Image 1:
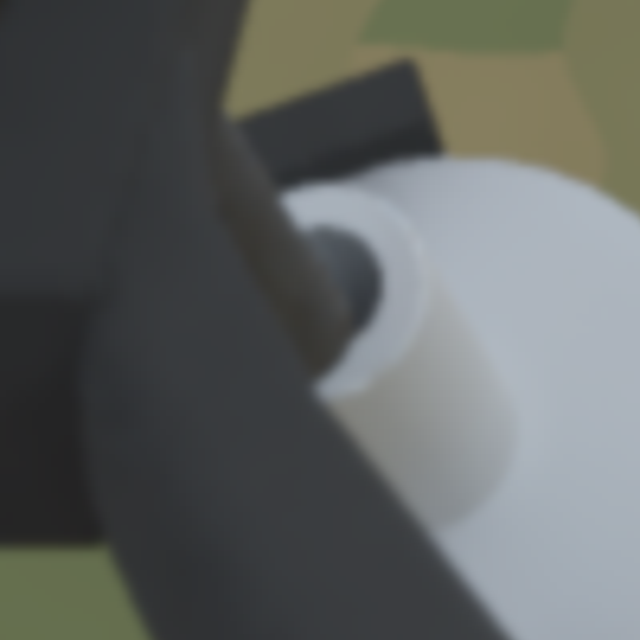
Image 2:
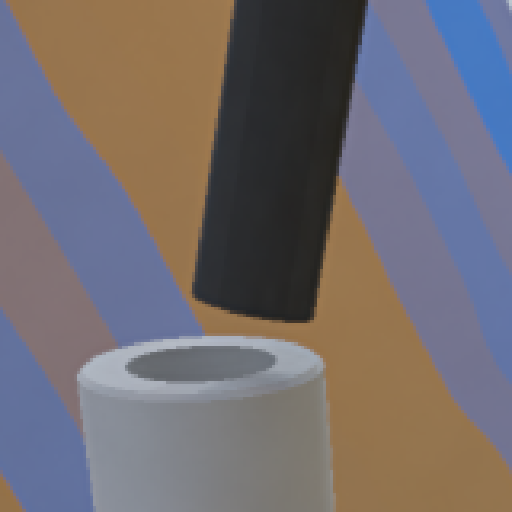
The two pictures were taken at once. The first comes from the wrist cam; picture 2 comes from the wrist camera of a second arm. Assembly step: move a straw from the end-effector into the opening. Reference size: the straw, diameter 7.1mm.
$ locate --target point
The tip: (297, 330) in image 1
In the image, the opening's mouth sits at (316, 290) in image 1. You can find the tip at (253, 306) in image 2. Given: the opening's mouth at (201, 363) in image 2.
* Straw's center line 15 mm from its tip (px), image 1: (271, 296)
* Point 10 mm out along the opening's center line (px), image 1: (279, 236)
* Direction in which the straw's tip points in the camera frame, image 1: [0.03, 0.29, 0.96]
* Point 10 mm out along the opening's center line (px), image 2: (184, 191)
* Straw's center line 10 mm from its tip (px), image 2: (280, 130)
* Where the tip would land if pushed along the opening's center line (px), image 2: (258, 369)
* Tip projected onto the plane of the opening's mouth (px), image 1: (311, 349)
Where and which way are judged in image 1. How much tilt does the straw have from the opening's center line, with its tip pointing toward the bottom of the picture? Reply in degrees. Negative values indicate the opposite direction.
-11
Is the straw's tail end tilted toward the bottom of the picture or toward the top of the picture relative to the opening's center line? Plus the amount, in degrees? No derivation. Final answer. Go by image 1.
11° down
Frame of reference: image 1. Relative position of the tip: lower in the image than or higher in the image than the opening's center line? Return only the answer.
Lower
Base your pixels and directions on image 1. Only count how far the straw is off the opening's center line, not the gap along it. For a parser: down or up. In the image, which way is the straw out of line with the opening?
down
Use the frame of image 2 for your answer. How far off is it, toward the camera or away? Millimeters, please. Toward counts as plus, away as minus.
+2.2 mm
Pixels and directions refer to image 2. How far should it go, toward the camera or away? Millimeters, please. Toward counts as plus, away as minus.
-2.2 mm
